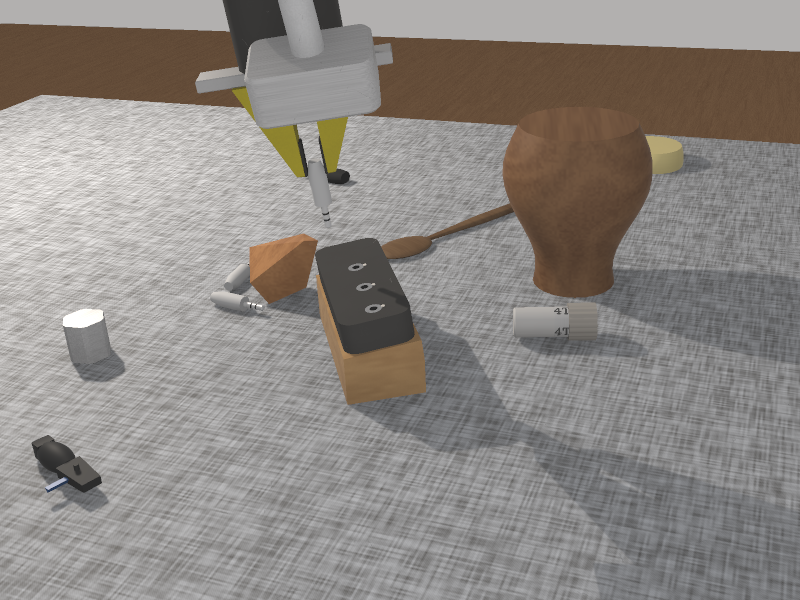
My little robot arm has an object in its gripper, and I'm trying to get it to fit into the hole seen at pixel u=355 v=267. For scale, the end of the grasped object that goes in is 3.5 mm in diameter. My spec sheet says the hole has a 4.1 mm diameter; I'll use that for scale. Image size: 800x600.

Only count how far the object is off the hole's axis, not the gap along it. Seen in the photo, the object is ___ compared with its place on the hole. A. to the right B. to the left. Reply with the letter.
B
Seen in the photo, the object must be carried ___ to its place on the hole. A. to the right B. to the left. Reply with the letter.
A
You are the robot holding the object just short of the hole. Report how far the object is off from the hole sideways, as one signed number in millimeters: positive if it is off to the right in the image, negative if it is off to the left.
-10.0 mm
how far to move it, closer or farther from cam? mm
farther, 3.3 mm
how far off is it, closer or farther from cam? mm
closer, 3.3 mm
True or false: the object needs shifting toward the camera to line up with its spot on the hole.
False
